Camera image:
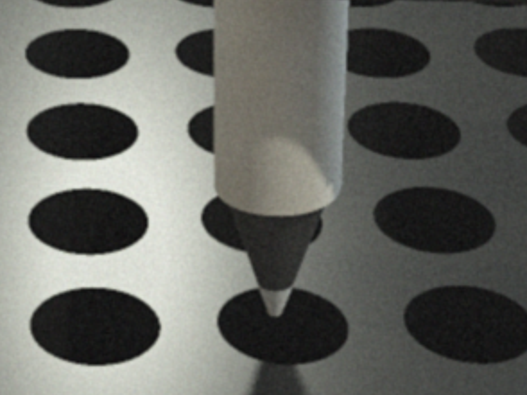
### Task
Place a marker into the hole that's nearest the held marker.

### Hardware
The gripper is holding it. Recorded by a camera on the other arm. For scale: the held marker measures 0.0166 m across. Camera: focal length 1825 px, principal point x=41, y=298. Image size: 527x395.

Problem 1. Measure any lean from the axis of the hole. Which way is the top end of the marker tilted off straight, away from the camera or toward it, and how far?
Away from the camera, 4 degrees
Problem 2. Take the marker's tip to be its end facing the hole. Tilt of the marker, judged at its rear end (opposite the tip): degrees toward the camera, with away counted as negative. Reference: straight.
-4°
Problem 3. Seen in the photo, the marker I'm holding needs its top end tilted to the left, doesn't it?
No
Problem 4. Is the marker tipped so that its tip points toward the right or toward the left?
Its tip points toward the right.
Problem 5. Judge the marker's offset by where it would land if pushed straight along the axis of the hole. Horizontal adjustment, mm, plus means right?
1.2 mm
